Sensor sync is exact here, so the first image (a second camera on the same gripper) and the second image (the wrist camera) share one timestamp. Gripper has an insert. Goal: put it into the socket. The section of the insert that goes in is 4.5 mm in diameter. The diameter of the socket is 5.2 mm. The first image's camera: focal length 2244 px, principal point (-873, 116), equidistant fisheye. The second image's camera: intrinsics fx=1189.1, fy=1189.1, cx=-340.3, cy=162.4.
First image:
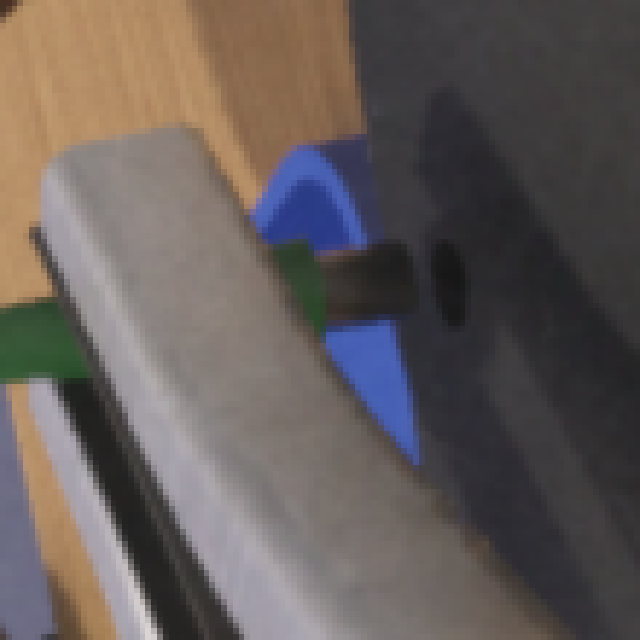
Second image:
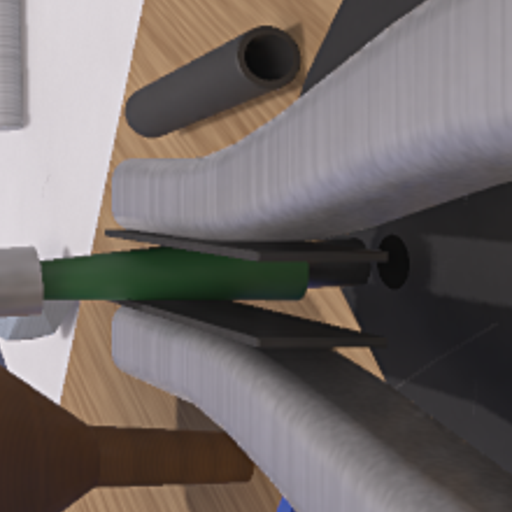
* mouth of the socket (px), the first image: (450, 284)
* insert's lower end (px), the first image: (406, 278)
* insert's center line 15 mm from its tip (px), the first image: (158, 320)
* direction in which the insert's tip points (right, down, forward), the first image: [0.95, -0.15, -0.28]
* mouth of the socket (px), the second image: (392, 262)
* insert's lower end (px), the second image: (360, 261)
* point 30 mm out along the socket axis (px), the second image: (67, 261)
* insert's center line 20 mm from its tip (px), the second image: (138, 274)
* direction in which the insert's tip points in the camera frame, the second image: [0.99, -0.07, -0.14]
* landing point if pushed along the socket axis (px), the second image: (385, 261)
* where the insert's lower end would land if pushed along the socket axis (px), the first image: (441, 271)
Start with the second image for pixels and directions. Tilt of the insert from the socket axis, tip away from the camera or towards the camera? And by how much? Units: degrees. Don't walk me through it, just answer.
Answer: 6.9° towards
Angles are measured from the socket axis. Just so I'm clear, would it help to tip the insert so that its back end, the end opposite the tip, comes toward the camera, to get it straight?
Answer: Yes
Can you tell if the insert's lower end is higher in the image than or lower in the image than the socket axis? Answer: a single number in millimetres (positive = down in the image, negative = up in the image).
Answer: 0.0
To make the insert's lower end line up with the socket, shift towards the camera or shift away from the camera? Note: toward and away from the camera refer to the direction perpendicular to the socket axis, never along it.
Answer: towards
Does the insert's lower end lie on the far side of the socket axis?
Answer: yes
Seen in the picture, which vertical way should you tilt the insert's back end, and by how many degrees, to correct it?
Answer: Up, 3.7°
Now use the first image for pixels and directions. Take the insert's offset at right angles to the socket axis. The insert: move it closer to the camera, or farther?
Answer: Closer
